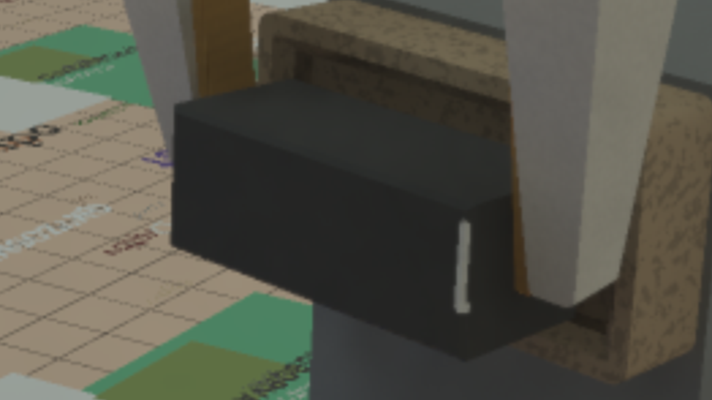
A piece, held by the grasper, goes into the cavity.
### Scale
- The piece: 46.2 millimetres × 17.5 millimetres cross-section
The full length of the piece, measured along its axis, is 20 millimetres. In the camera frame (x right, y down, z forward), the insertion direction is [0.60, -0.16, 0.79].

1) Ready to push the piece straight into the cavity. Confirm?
Yes. It's lined up and straight, so guide it straight in.
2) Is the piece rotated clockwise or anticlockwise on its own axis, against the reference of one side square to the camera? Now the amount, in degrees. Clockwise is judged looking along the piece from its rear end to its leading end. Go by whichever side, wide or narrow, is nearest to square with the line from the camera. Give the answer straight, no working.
26.9° clockwise
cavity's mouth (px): (432, 189)
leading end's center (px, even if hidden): (431, 191)
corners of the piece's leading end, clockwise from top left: (299, 84), (585, 173), (574, 308), (294, 207)
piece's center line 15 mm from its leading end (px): (341, 218)
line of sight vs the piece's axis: 44.1°
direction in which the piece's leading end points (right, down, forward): [0.60, -0.16, 0.79]
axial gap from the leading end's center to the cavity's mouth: 0.0002 m
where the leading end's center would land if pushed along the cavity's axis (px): (432, 191)
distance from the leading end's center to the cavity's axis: 0.0002 m
